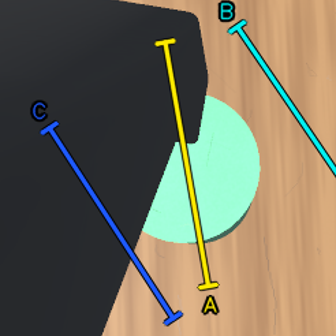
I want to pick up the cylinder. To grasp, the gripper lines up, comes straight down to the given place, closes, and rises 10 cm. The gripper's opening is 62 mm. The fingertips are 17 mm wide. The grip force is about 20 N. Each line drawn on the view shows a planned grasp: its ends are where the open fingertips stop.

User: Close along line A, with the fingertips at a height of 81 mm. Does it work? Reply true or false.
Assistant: true
